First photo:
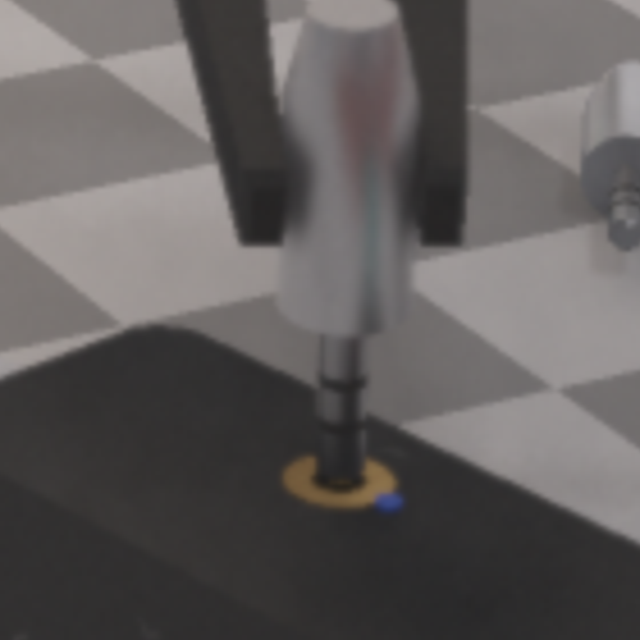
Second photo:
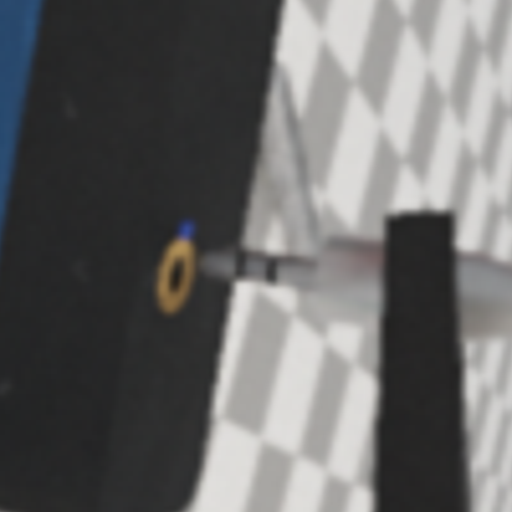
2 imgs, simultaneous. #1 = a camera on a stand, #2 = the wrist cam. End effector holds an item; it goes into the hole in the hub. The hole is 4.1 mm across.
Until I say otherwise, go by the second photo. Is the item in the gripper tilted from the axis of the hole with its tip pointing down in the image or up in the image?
Down

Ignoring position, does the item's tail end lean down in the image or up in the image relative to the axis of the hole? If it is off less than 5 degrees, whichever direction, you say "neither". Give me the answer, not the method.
neither

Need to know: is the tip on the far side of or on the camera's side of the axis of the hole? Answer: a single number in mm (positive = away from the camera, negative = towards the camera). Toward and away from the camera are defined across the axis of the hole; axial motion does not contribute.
2.0

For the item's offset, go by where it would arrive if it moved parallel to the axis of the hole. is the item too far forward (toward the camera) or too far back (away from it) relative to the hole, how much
too far back, 2.0 mm

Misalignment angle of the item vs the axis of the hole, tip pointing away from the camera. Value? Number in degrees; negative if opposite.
-2

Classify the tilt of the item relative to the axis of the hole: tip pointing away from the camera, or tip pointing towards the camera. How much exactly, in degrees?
2 degrees towards
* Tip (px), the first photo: [340, 474]
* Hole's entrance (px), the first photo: [339, 480]
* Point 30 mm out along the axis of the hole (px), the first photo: [346, 101]
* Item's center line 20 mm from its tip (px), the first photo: [346, 228]
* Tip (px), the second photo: [204, 259]
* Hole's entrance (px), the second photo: [176, 275]
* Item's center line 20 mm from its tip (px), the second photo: [382, 284]
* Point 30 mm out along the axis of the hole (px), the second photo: [444, 327]
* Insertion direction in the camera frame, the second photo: [-0.96, -0.17, 0.24]
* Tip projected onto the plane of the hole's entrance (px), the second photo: [187, 256]
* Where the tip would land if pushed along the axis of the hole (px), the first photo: [339, 499]
